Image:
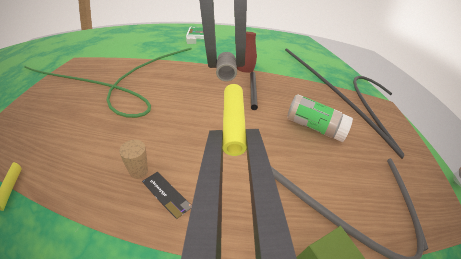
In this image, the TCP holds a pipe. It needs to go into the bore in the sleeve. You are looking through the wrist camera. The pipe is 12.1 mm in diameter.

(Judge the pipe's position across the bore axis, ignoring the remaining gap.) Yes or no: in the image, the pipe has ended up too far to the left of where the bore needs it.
No
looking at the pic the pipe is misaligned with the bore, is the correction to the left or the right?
to the left
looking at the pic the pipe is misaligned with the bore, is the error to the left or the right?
to the right
